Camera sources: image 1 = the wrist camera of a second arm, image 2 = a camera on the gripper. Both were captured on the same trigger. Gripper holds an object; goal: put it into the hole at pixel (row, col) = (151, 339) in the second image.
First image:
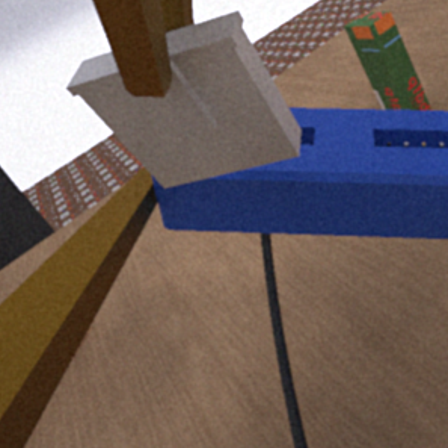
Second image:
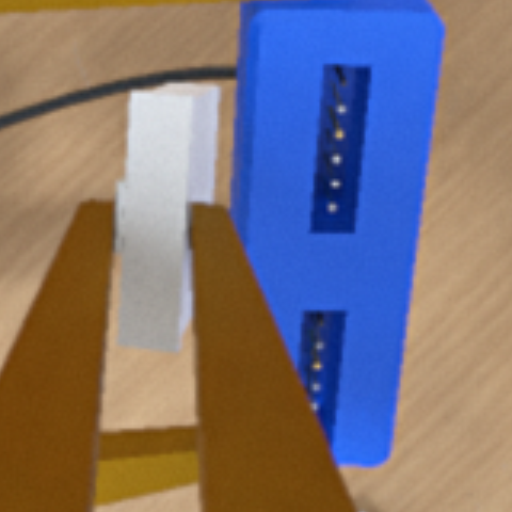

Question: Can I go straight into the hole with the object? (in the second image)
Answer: No. Tilt the object's back end 6° right and 22° away from the camera, pivoting on its leading end. Move the object 22.1 mm right and 5.0 mm away from the camera. Then push it straight in.
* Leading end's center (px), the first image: [232, 160]
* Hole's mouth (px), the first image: [255, 134]
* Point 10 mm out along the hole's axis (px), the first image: [252, 99]
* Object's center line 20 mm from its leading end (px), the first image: [178, 86]
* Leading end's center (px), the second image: [190, 183]
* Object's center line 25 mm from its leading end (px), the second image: [159, 216]
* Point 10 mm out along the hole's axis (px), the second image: [350, 185]
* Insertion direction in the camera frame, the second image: [0.04, -0.35, 0.94]
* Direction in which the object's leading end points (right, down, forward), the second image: [0.22, -0.01, 0.98]
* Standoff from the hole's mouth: 10.6 mm
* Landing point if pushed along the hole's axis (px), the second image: [188, 148]
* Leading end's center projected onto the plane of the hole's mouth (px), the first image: [237, 201]

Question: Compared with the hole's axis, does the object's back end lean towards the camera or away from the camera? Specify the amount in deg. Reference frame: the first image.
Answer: Towards, 6°

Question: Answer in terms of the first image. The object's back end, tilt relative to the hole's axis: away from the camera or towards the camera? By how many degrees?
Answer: Towards, 6°
